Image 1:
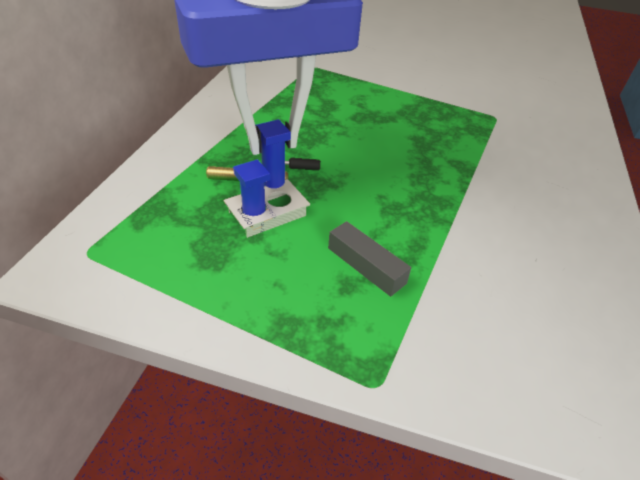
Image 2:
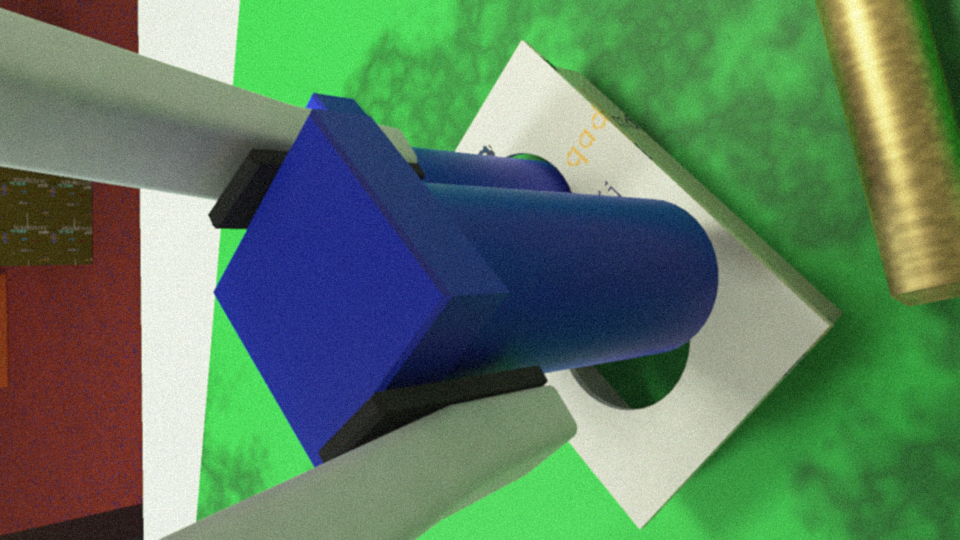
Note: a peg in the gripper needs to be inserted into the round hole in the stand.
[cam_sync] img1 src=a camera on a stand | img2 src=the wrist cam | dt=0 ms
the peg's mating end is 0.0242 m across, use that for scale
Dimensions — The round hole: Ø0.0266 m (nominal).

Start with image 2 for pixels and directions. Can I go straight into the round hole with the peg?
No. Shift the peg 9 mm down in the image and 14 mm away from the camera. Then push it straight in.
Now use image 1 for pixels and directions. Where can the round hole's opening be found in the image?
(279, 199)
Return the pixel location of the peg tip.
(273, 181)
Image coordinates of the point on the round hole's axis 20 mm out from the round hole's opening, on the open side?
(279, 184)
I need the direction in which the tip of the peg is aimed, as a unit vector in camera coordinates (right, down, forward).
[-0.06, 0.71, 0.70]
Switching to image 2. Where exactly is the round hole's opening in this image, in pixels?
(621, 334)
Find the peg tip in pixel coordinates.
(647, 276)
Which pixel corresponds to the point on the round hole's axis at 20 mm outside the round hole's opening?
(553, 343)
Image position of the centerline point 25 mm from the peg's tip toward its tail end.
(551, 281)
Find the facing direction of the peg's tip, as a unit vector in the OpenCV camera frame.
[0.66, -0.02, 0.75]
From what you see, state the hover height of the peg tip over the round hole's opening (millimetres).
12
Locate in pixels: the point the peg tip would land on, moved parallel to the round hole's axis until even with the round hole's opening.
(684, 274)
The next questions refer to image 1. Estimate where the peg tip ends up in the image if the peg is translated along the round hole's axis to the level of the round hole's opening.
(273, 190)
